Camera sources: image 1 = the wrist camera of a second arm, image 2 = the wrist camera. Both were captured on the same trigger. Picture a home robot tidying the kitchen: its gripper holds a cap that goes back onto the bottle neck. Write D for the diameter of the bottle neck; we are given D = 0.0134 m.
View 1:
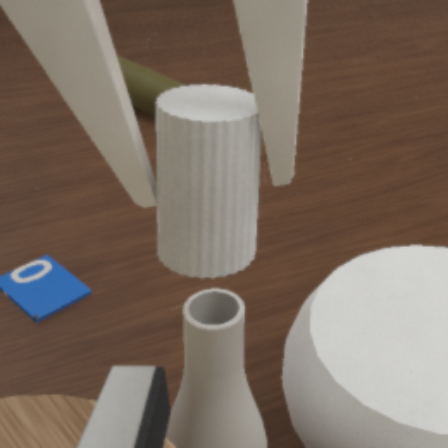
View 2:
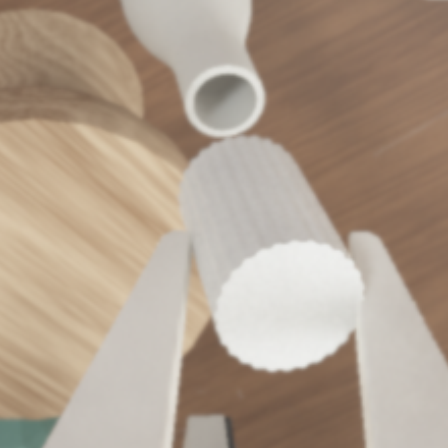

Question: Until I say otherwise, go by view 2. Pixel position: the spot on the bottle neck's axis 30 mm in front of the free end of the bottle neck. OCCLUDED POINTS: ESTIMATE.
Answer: (260, 199)
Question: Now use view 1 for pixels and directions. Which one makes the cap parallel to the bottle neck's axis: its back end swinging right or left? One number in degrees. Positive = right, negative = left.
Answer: -1
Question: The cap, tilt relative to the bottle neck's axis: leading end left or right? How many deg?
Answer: left, 1°
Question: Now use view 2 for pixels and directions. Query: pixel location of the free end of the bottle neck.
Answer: (225, 102)
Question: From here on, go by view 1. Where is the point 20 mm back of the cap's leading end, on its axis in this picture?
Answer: (209, 161)
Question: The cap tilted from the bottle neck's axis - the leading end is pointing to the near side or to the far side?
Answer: near side
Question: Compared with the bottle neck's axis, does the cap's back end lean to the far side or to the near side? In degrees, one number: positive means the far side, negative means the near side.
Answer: 6
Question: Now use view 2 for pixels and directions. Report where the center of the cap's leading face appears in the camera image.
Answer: (240, 192)
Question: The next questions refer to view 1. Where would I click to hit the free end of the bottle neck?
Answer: (214, 307)
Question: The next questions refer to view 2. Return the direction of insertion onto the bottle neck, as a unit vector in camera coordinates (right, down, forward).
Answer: [-0.20, -0.53, 0.82]
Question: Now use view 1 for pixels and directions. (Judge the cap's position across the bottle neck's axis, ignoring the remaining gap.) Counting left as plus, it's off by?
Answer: 1.4 mm
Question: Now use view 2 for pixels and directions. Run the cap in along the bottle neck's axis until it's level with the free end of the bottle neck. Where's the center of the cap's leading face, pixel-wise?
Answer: (219, 130)
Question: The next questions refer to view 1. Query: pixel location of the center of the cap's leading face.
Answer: (207, 251)
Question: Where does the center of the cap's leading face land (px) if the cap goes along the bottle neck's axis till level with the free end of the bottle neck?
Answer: (207, 324)
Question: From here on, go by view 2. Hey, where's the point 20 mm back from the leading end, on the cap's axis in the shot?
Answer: (269, 258)
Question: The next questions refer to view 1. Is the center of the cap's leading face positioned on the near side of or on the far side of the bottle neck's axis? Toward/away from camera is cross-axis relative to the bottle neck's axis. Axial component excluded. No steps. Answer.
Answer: near side
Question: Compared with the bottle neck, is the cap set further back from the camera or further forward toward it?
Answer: Further forward
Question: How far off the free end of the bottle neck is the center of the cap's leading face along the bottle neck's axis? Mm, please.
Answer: 19.7 mm
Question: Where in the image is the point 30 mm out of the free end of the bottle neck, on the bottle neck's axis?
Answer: (213, 193)
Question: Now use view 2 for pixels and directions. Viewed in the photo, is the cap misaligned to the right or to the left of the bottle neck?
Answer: Left
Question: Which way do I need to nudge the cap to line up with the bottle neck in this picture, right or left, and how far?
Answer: Right, 2.5 mm
